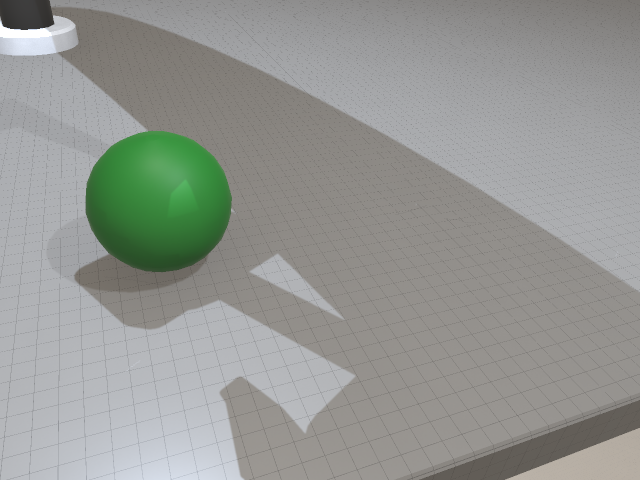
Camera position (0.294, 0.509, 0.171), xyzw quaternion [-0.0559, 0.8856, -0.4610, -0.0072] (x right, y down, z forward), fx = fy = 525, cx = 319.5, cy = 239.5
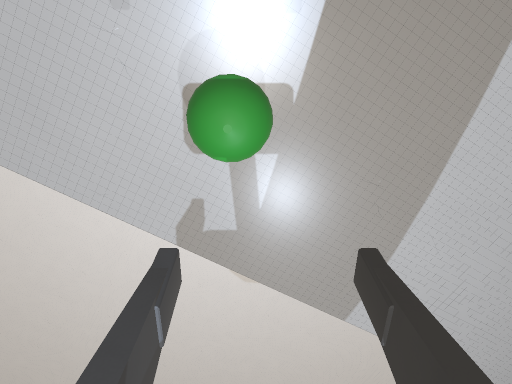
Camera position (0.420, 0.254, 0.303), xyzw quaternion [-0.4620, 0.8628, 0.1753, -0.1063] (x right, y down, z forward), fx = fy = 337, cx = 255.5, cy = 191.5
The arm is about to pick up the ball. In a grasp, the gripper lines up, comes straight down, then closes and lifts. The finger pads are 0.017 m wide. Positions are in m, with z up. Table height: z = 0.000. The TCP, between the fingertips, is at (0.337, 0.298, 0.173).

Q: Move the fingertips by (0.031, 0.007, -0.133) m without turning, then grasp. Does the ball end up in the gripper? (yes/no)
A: yes

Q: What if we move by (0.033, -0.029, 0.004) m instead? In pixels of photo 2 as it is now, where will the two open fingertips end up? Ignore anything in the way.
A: (183, 180) and (386, 181)

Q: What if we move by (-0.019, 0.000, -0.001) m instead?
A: (206, 291) and (372, 291)

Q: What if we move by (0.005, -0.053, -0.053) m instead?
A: (266, 160) and (407, 161)

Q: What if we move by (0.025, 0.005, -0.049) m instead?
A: (161, 188) and (303, 188)

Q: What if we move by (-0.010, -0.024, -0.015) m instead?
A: (236, 238) and (397, 238)

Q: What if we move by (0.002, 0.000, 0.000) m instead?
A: (177, 262) and (353, 262)

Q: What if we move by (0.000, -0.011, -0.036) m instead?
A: (207, 217) and (353, 217)

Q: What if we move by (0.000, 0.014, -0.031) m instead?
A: (170, 244) and (316, 244)
